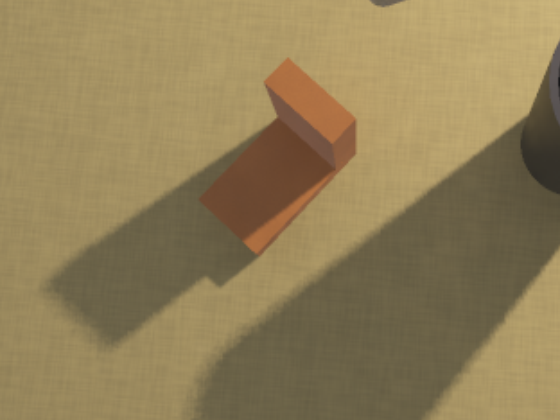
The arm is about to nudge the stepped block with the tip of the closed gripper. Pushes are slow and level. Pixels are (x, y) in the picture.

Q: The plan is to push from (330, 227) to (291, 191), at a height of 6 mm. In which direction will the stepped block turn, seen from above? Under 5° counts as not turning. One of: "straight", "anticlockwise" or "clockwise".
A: clockwise
